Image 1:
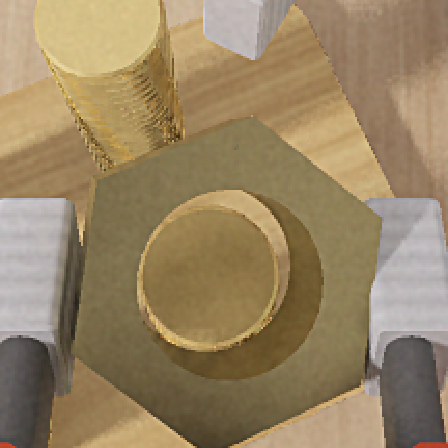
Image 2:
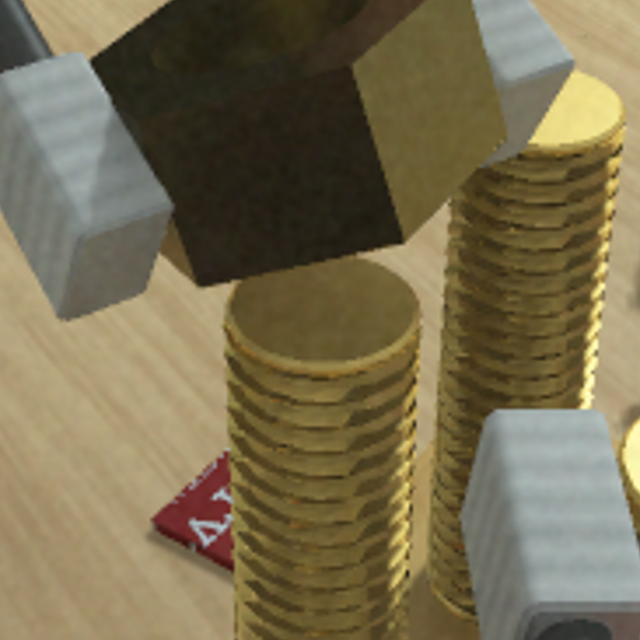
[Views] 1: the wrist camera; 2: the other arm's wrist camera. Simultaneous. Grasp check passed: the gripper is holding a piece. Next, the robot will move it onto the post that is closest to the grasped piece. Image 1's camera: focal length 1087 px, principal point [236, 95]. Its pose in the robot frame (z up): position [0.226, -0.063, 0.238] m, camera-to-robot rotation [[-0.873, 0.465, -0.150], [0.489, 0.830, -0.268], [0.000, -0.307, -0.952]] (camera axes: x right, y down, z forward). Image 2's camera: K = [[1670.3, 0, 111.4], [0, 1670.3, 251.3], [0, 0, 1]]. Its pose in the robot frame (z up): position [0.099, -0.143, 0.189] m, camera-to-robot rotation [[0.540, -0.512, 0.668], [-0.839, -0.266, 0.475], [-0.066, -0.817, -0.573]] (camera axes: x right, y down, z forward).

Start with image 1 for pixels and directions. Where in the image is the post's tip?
[208, 275]
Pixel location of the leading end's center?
[209, 267]
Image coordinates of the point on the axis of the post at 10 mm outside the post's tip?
[206, 263]
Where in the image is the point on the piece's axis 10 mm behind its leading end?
[221, 277]
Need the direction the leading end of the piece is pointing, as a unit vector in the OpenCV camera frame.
[-0.17, 0.04, 0.99]
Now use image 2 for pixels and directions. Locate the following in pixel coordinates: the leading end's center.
[313, 185]
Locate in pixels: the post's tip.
[322, 304]
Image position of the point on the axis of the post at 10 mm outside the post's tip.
[323, 221]
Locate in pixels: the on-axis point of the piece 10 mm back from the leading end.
[282, 91]
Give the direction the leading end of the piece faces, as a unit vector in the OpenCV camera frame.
[0.33, 0.85, 0.41]
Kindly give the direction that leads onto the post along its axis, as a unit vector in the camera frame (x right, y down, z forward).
[0.07, 0.82, 0.57]
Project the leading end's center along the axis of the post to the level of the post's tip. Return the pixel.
[312, 300]
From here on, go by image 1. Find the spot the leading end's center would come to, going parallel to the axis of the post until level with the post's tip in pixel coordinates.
[211, 283]
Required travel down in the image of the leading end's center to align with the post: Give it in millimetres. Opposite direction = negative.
-1
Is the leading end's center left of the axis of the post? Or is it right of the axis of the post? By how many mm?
0 mm
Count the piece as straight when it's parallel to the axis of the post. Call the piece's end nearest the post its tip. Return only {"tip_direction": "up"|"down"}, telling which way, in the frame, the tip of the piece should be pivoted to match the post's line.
{"tip_direction": "down"}
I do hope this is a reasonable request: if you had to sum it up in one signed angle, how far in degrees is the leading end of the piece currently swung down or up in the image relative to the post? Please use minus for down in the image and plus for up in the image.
+15.1°
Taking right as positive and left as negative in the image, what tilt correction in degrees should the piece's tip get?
9.6°
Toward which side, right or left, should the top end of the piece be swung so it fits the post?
left
